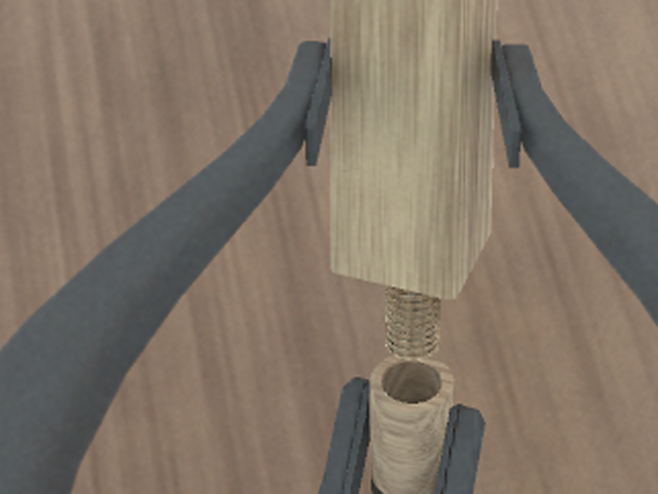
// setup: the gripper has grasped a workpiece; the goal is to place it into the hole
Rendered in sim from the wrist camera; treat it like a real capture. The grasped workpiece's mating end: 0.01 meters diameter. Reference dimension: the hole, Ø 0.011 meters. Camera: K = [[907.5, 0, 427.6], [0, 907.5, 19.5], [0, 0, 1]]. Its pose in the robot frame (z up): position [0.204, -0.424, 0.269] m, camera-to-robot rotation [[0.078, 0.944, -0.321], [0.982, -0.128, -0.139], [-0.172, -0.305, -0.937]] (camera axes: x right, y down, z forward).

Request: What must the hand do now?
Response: It's lined up and straight, so push it straight in.

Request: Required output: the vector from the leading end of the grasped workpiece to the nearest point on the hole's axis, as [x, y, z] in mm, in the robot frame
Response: [0.0, 0.0, 0.0]

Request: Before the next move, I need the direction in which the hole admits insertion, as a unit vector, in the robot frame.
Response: [0.78, -0.18, -0.60]

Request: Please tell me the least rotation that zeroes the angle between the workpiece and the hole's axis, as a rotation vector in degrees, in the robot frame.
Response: [0, 0, 0]
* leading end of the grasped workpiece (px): (412, 343)
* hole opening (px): (412, 380)
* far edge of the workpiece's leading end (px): (412, 326)
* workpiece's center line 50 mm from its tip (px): (415, 91)
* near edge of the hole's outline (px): (411, 402)
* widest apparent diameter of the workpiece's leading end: 53 px
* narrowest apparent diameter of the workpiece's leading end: 35 px
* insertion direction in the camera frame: [-0.02, 0.94, 0.34]
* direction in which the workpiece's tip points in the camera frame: [-0.02, 0.94, 0.34]
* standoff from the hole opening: 8.3 mm
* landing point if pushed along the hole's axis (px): (412, 380)
